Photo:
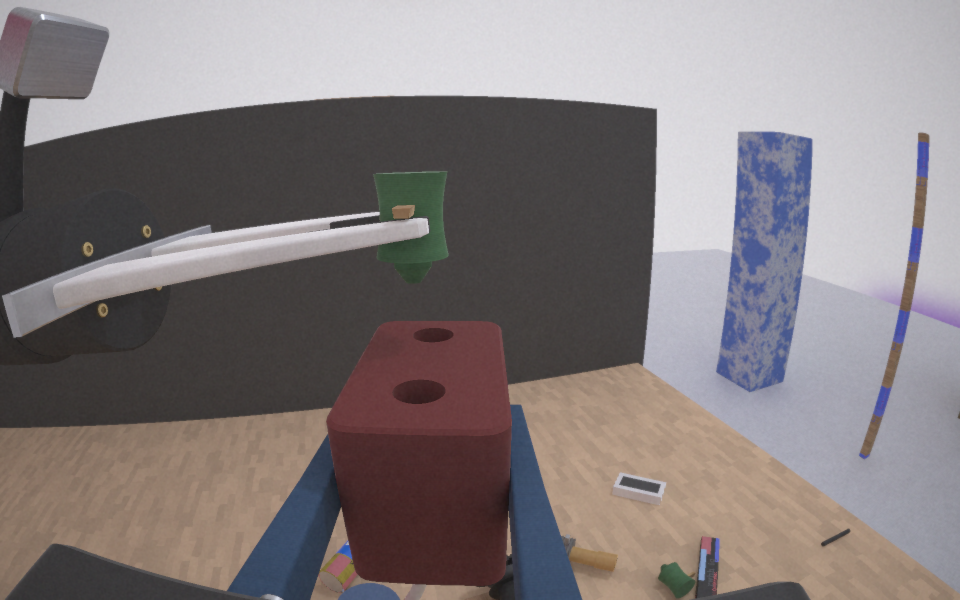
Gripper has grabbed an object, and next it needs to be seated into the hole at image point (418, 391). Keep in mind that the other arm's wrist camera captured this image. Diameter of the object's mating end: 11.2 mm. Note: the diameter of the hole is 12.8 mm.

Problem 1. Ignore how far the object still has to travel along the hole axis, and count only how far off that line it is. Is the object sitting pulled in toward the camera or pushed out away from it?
Pushed out away from the camera, 36.1 mm.

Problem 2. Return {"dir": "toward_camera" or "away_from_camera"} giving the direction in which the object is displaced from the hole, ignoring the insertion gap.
{"dir": "away_from_camera"}
